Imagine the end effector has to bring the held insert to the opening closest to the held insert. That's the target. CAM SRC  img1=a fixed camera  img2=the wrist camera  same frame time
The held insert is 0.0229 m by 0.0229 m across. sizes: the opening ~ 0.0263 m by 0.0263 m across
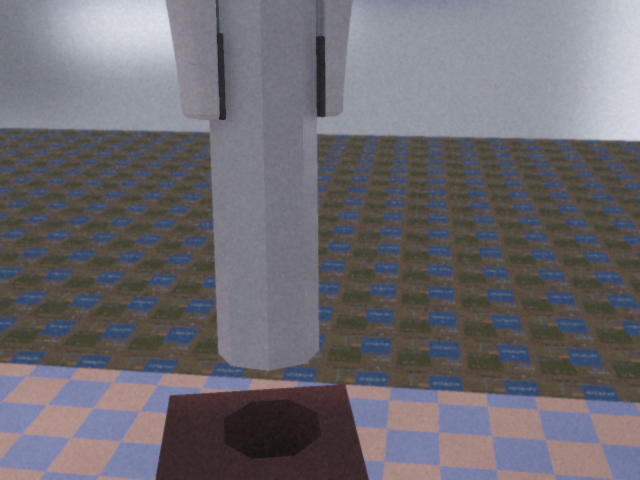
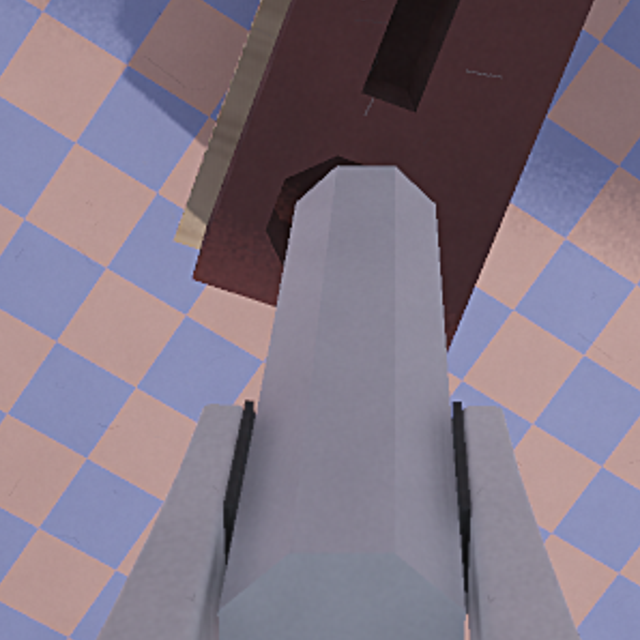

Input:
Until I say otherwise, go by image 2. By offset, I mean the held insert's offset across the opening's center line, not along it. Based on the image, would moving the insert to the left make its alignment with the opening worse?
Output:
No

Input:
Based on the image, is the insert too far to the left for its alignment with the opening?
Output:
No

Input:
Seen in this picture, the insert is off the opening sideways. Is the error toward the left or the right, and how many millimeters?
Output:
Toward the right, 4.6 mm

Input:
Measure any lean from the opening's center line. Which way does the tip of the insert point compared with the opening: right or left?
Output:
Right

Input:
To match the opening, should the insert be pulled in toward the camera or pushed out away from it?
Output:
Pushed out

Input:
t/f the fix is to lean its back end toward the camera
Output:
true
